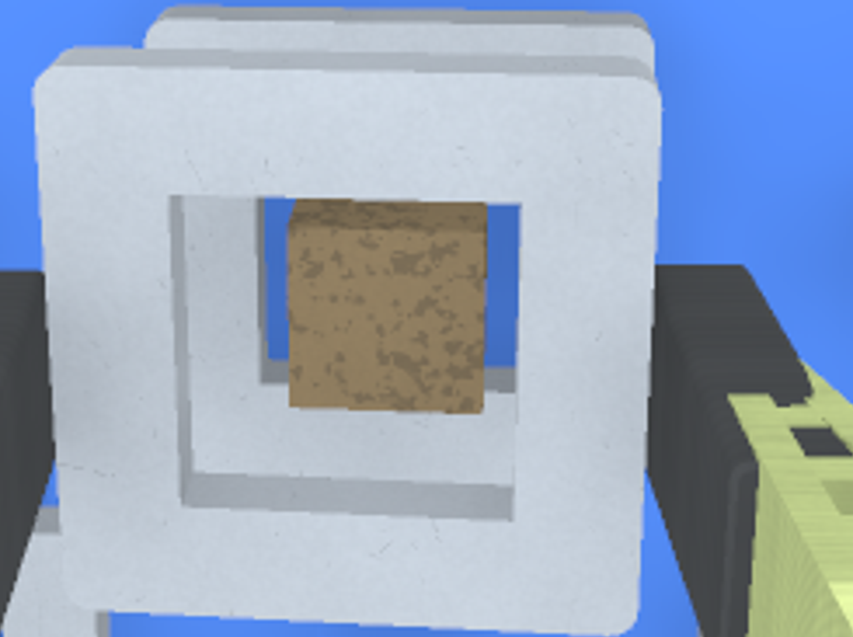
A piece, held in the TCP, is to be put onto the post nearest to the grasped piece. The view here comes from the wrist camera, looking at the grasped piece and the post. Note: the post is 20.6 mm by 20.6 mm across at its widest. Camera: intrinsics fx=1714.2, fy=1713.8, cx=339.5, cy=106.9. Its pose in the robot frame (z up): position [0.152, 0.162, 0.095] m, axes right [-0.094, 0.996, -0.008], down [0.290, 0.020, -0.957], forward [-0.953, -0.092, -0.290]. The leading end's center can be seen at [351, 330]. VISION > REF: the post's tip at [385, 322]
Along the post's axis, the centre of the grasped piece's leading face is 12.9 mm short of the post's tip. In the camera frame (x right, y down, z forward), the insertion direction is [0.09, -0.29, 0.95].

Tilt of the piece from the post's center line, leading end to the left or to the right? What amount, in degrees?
0°
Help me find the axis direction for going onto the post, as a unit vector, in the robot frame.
[-1.00, 0.00, 0.00]
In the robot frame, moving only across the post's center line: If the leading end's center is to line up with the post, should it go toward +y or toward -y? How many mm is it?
+y, 2.5 mm
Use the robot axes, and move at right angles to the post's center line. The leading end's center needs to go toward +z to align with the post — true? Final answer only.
no
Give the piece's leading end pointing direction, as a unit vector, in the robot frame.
[-1.00, 0.00, 0.00]
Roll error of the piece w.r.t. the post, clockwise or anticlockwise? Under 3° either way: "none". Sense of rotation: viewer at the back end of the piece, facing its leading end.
none
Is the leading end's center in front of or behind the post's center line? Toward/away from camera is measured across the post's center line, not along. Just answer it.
in front
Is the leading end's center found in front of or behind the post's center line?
in front
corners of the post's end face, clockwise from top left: [286, 227], [486, 232], [482, 414], [289, 407]
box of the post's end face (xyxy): [286, 227, 486, 414]
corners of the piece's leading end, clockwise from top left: [51, 45], [657, 56], [632, 597], [82, 571]
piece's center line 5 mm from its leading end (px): [346, 352]
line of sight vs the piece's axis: 25°
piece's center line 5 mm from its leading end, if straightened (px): [346, 352]
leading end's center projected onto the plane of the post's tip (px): [362, 279]
